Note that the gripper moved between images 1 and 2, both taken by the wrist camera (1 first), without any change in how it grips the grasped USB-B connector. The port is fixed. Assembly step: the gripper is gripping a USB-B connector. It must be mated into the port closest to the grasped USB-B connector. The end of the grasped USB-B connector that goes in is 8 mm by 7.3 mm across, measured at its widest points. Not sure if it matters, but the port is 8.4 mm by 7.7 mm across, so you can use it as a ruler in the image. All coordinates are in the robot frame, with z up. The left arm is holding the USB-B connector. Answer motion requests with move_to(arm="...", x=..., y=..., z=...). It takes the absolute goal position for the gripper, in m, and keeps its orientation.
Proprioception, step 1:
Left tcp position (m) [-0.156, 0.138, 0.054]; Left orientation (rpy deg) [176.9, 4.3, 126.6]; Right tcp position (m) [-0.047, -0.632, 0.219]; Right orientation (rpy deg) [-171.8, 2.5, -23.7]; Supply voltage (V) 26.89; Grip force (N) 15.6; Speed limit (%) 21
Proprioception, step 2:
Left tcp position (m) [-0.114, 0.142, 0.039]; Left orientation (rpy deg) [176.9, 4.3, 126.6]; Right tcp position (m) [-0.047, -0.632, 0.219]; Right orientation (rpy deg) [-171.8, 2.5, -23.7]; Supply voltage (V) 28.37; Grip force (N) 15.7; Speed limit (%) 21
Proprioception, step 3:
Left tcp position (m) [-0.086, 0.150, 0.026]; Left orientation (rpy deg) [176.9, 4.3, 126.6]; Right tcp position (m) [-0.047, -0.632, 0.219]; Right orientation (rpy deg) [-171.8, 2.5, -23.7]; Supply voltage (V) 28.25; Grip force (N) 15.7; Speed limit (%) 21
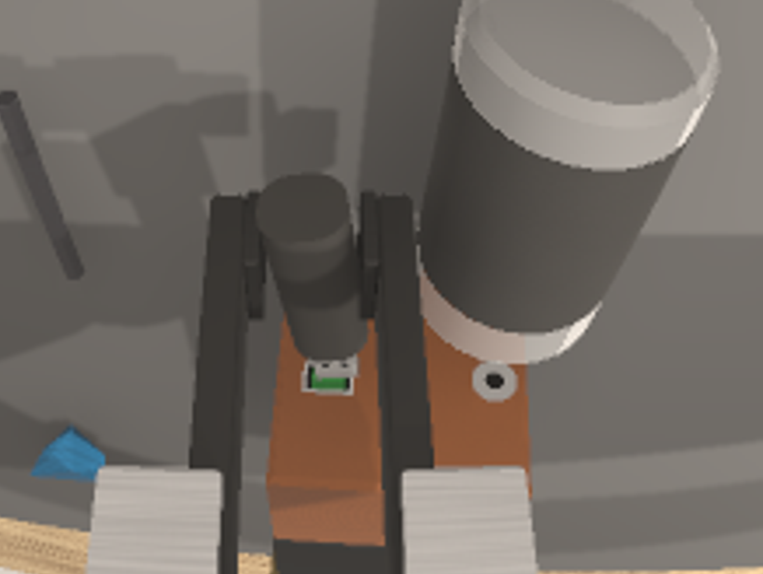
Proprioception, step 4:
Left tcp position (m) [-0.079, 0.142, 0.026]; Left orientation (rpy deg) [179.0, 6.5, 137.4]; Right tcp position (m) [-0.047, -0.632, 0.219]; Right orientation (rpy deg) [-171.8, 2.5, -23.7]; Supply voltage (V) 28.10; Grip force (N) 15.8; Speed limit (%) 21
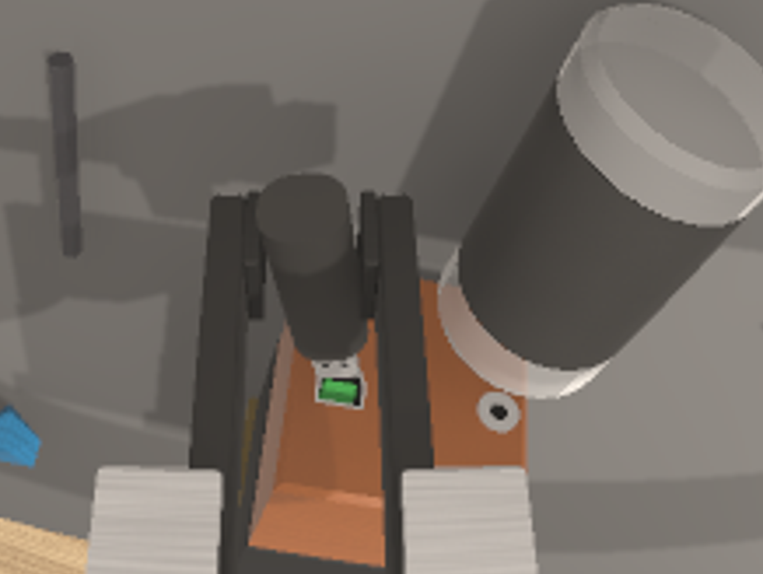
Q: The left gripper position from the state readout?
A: [-0.079, 0.142, 0.026]
